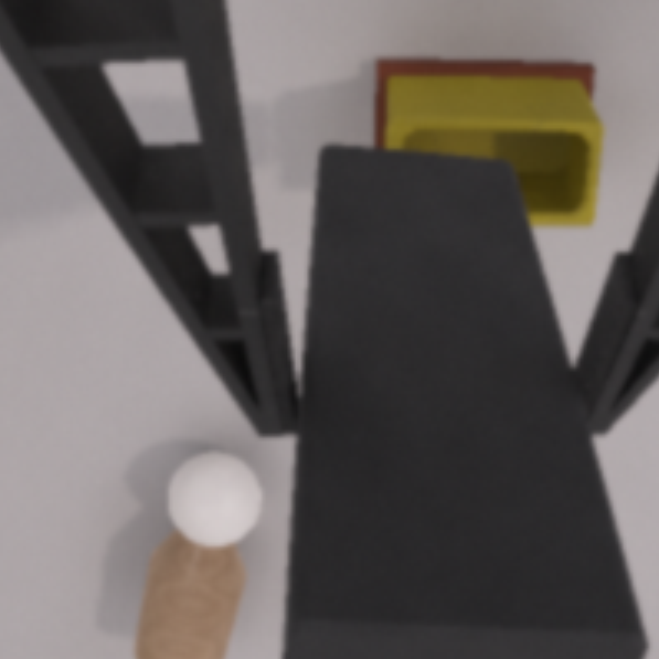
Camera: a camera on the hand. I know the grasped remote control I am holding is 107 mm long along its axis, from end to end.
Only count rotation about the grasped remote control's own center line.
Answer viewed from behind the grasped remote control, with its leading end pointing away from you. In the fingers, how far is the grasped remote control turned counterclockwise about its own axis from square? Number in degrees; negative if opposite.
-6
